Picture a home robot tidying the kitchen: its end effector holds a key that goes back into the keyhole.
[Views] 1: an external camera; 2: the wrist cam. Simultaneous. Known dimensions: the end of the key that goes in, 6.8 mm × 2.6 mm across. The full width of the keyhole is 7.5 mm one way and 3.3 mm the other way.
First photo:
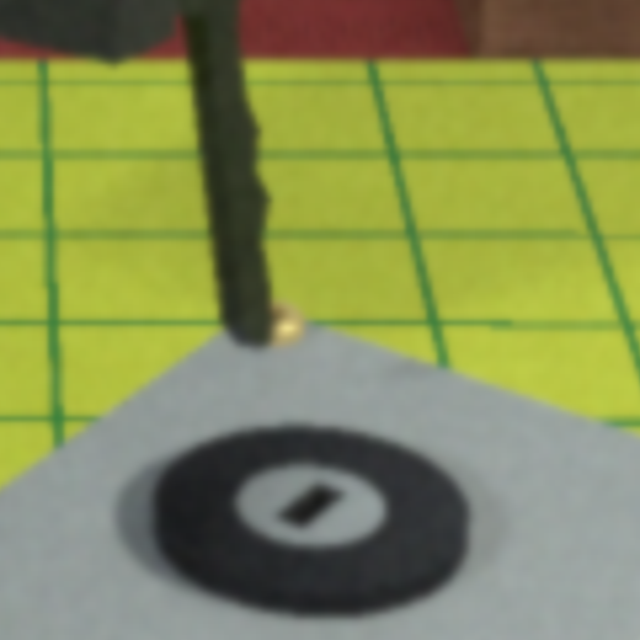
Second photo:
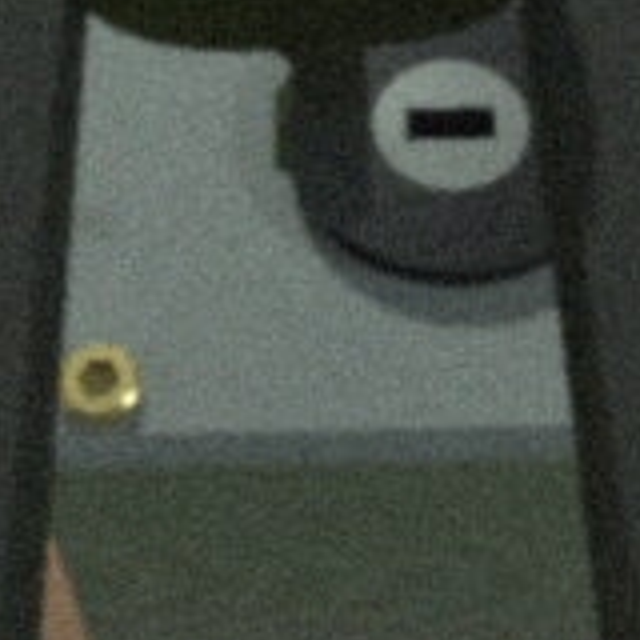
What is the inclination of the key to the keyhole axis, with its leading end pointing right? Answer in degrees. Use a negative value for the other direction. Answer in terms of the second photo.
1
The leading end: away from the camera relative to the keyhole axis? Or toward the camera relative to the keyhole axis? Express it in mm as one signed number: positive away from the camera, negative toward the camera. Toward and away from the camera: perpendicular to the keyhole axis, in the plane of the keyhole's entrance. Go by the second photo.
-13.4
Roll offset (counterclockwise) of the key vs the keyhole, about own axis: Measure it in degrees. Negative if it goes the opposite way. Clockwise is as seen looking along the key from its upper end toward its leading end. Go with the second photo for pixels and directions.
0
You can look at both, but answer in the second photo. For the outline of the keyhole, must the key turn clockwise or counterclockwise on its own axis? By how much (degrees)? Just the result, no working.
0°
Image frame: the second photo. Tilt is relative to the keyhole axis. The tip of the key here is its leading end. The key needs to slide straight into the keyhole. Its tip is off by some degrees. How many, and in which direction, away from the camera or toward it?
11 degrees, away from the camera.
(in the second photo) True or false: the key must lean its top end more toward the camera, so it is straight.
False
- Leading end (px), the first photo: (256,343)
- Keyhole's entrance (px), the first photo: (310,505)
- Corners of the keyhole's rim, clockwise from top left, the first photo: (271,517), (317,481), (348,493), (303,530)
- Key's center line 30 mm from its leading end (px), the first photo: (218,33)
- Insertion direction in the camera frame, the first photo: [0.02, 0.91, 0.41]
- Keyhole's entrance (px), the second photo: (450,123)
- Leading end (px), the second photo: (326,214)
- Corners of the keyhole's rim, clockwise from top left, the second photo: (404,108), (494,106), (497,138), (406,141)
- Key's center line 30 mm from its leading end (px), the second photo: (310,46)
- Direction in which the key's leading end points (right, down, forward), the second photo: [0.07, 0.49, 0.87]
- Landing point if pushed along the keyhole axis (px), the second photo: (328,261)
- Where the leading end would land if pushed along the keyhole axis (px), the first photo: (253,412)
